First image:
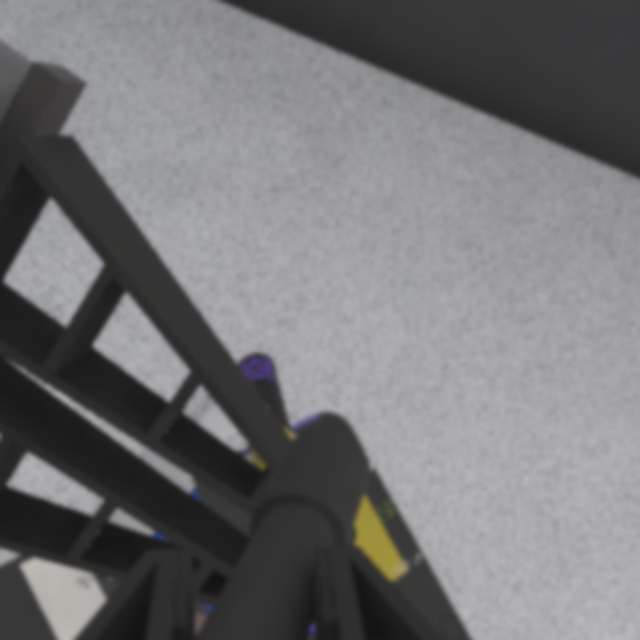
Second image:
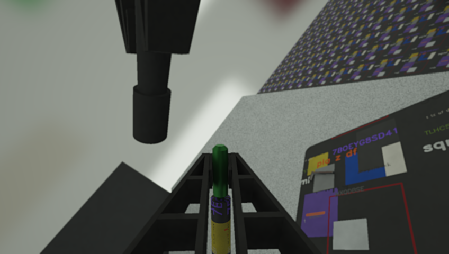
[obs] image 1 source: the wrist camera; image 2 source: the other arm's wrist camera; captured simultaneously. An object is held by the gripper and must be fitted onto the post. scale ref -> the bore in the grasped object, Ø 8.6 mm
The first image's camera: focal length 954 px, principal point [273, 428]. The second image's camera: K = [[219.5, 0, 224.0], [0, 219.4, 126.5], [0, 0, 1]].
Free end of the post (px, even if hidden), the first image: [306, 601]
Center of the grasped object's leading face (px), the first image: [327, 465]
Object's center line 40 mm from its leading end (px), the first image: [260, 624]
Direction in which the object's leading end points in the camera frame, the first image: [0.25, -0.45, 0.86]
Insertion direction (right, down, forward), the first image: [-0.10, -0.46, 0.88]
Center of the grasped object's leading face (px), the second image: [150, 135]
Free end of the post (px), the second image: [220, 145]
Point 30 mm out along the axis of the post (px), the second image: [219, 85]
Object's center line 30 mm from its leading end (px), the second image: [153, 64]
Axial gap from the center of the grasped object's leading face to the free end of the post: 0.010 m
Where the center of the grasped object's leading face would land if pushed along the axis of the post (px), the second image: [152, 157]
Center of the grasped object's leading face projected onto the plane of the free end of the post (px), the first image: [318, 436]
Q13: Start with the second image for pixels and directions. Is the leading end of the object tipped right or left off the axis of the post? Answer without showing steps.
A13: Left
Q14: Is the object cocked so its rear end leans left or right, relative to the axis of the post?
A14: Right
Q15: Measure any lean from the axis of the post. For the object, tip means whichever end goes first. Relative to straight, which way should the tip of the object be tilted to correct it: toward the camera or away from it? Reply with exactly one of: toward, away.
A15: toward
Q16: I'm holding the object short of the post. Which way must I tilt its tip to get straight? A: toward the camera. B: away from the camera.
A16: A
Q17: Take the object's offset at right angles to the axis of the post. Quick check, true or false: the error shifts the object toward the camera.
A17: True
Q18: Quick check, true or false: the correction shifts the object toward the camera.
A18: False
